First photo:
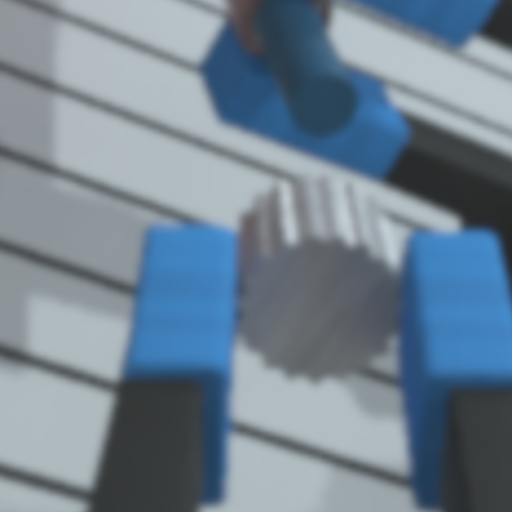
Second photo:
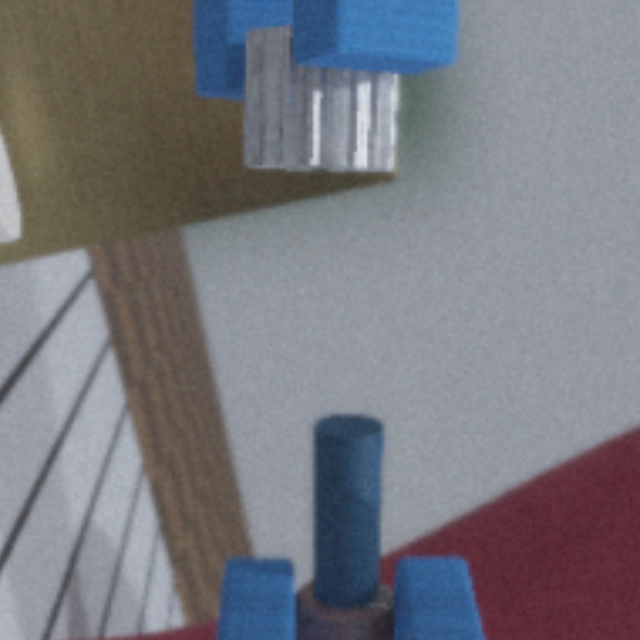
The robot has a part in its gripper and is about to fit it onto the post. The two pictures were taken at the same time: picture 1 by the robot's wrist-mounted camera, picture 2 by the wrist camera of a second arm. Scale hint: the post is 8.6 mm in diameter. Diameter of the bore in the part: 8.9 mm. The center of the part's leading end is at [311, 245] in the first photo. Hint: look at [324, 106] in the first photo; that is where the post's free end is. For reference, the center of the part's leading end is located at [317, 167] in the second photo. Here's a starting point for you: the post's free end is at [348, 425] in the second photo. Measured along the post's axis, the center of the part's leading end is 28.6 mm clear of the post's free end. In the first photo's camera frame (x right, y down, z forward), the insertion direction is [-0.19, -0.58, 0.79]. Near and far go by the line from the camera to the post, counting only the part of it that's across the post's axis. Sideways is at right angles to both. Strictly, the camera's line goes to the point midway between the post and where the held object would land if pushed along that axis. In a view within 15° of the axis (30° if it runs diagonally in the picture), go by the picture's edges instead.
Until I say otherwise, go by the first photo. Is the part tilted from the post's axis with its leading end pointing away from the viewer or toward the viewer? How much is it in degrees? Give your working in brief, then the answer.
If it were straight, the part would be seen about 37° from end-on
It's seen about 28° from end-on
Its tail end leans 37 - 28 = 9° toward the viewer, so its leading end points away from the viewer
Answer: Away, 9°
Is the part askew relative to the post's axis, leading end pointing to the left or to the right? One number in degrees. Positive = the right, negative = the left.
6
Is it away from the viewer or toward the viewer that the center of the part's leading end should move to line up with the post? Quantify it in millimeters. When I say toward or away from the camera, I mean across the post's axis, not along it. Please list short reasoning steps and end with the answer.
The first photo: leading end at [311, 245], post at [324, 106]
The second photo: leading end at [317, 167], post at [348, 425]
Let g be the gap along the axis, d the offset away from the first photo's camera, and s the offset to the right in the first photo
s ≈ -7.5 mm
In the first photo it looks 12.7 mm out along the axis: 0.54 g + 0.84 d + 0.03 s = 12.7
In the second photo it looks 29.2 mm out along the axis: 0.94 g - 0.27 d - 0.21 s = 29.2
Solving: g = 28.5 mm, d = -3.0 mm
Answer: Away, 3.0 mm
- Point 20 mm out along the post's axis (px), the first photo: [365, 195]
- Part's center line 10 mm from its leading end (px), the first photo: [318, 291]
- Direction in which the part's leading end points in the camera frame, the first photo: [-0.03, -0.49, 0.87]
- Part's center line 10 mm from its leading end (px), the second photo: [320, 73]
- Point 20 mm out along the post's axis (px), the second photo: [351, 257]
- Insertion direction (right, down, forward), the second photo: [0.00, 0.87, 0.49]
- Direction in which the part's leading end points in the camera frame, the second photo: [-0.03, 0.95, 0.31]
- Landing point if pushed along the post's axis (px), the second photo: [316, 406]
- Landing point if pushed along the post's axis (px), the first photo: [259, 111]
